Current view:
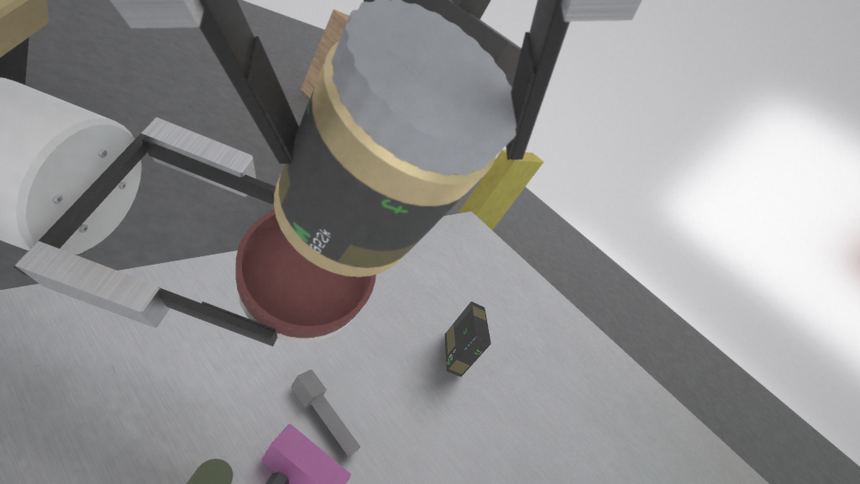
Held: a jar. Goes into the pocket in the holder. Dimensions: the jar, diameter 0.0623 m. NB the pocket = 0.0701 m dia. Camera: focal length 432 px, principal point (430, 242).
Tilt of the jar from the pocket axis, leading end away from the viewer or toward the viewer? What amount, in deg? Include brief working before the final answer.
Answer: Leading end at (346, 213)
50 mm back along its center line: (394, 141)
If it were straight, that would be at (377, 145)
The difference has a component of 12.5 px away from the viewer
At about 2.19 px/mm, that's 12.5 / 2.19 = 5.7 mm
Its tail end leans asin(5.7 / 50) = 7° that way, so its leading end points toward the viewer
Answer: 7° toward
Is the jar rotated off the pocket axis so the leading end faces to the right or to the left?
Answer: left
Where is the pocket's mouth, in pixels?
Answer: (310, 263)
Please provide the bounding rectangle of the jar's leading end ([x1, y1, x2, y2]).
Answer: [278, 159, 405, 273]
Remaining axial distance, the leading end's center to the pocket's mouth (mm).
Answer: 62.2 mm
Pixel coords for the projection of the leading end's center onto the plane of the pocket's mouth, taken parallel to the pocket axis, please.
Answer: (322, 265)
